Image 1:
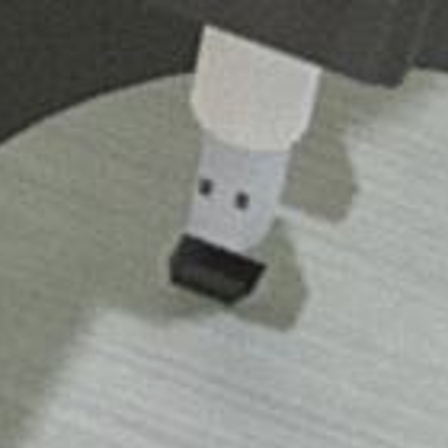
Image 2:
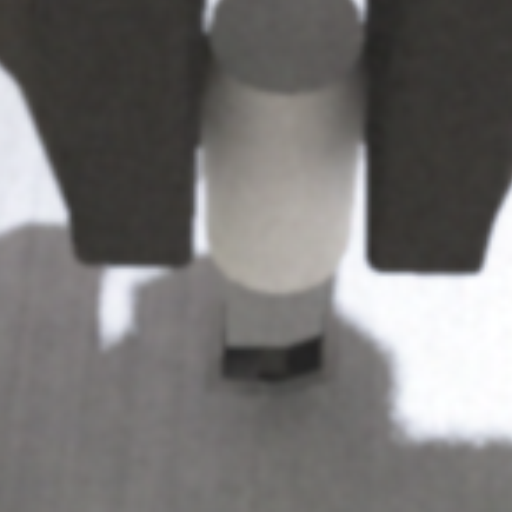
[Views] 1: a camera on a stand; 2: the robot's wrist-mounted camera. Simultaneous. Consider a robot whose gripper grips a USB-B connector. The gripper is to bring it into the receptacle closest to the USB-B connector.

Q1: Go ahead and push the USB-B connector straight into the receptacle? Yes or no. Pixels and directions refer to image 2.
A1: Yes. It's lined up and straight, so guide it straight in.
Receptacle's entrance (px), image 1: (213, 272)
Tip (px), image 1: (224, 222)
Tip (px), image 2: (275, 300)
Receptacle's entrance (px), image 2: (273, 331)
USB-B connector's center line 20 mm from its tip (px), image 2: (280, 175)
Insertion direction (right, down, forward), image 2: [-0.02, 0.52, 0.85]
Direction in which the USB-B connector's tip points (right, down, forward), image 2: [-0.02, 0.52, 0.85]
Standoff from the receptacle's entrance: 6 mm
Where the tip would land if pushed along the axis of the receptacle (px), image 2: (274, 331)
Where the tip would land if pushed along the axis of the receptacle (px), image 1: (213, 272)

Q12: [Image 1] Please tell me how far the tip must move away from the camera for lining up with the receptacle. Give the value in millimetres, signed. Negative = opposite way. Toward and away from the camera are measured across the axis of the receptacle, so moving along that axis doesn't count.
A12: 0
